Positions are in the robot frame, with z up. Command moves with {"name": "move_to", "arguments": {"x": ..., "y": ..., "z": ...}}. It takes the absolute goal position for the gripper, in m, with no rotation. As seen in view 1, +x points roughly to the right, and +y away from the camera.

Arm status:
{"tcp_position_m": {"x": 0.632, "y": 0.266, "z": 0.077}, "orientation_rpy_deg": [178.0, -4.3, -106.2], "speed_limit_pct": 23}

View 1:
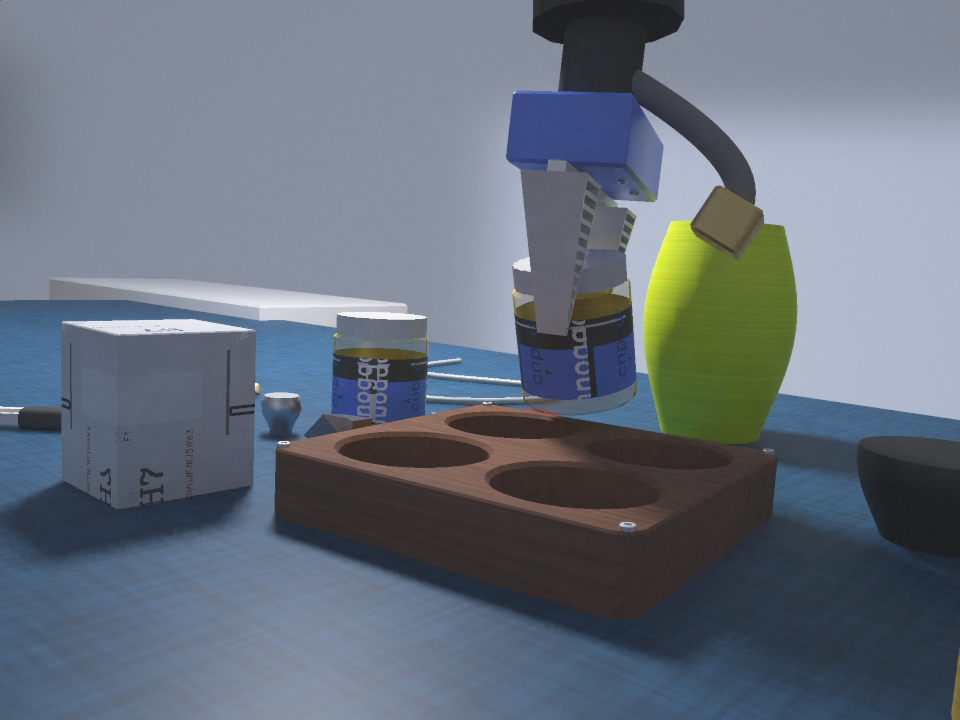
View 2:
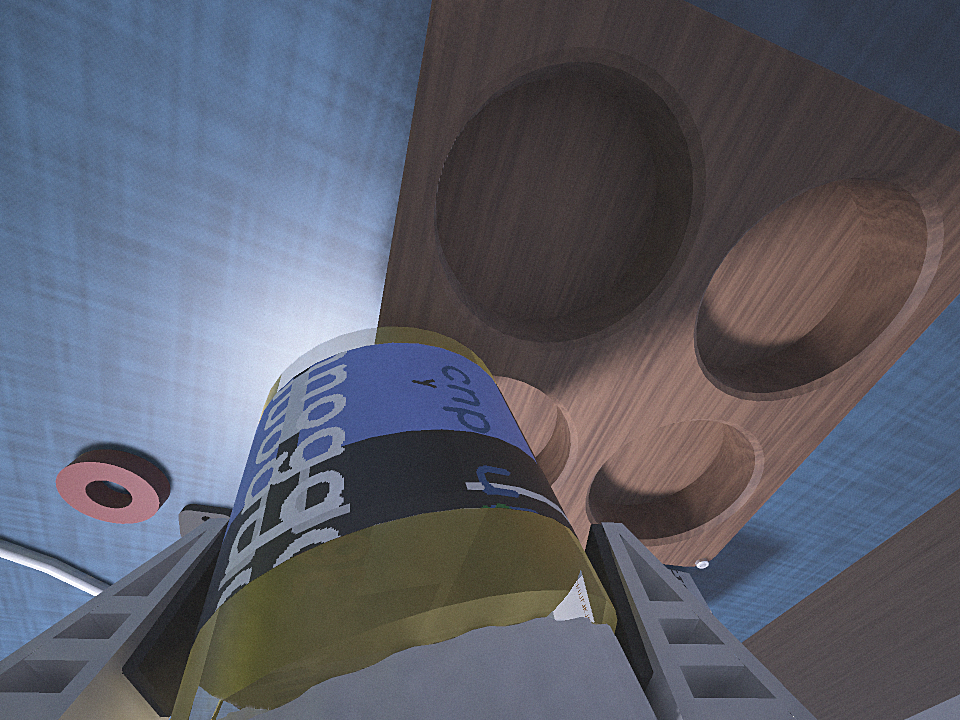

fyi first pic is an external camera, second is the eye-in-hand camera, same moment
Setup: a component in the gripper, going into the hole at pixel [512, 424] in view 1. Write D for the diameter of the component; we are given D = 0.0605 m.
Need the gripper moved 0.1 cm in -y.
{"name": "move_to", "arguments": {"x": 0.632, "y": 0.265, "z": 0.077}}
